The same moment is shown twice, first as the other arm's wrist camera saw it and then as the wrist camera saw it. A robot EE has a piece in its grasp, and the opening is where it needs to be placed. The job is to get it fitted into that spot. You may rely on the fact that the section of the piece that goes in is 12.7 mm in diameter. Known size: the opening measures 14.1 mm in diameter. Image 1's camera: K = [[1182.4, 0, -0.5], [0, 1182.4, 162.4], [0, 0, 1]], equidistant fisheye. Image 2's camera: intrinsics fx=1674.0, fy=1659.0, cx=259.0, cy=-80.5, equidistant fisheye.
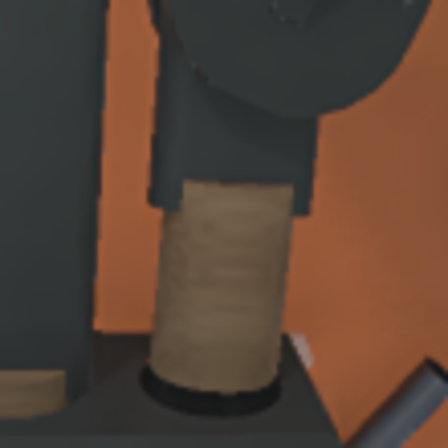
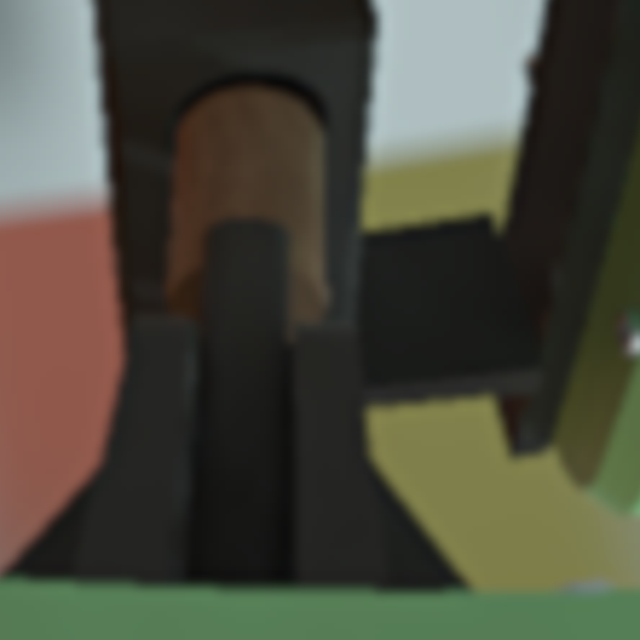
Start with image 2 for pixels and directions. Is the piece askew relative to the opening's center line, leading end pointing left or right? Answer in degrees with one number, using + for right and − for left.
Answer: 9
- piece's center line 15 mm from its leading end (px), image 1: (227, 223)
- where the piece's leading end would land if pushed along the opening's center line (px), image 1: (211, 381)
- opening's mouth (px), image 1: (211, 381)
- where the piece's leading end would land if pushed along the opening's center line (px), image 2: (248, 127)
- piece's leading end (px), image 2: (250, 136)
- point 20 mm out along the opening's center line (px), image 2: (283, 305)
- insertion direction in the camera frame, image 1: [-0.02, 0.95, 0.31]
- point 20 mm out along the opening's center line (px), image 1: (229, 191)
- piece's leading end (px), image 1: (212, 371)
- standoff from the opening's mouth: 1.1 mm
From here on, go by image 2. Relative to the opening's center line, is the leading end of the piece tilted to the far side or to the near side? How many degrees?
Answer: 4° to the far side
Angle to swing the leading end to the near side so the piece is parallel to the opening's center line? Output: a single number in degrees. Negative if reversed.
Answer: 4
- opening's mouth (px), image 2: (249, 127)
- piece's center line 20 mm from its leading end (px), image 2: (245, 312)
